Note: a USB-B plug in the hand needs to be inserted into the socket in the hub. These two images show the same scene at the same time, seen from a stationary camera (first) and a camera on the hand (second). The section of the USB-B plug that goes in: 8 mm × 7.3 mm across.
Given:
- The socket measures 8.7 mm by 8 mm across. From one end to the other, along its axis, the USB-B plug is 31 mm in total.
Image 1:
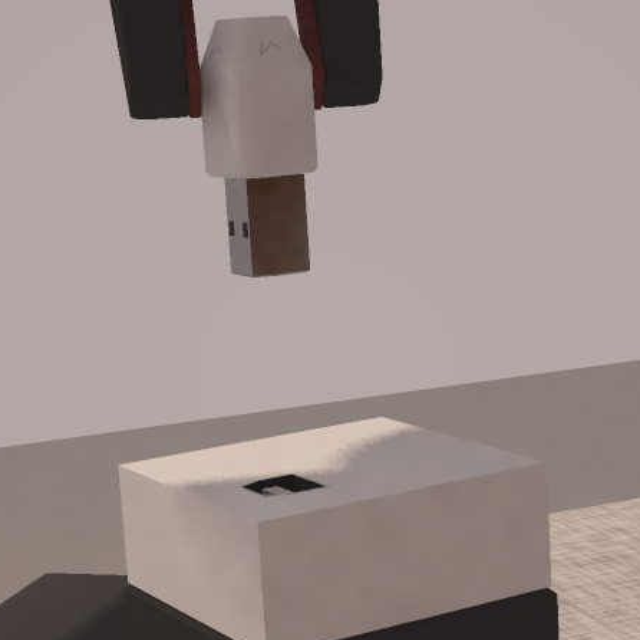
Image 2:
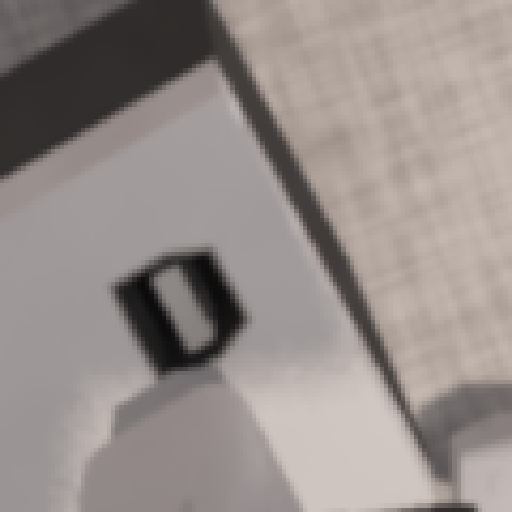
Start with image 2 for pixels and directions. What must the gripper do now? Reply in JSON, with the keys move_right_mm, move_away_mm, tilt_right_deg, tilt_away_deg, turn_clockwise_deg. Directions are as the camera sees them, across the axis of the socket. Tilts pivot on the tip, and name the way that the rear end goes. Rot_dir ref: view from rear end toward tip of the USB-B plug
{"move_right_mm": 0.1, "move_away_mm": 0.1, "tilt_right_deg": 0, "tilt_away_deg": 0, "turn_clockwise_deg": 0}
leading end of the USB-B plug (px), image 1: (268, 272)
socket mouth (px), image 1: (281, 485)
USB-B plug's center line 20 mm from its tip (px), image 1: (257, 107)
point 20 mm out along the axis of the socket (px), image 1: (270, 327)
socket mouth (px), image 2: (183, 311)
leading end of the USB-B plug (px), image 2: (191, 432)
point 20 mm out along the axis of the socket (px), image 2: (190, 397)
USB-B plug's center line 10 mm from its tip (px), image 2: (195, 493)
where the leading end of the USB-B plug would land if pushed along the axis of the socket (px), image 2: (181, 310)
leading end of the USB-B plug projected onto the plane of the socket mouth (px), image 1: (282, 486)
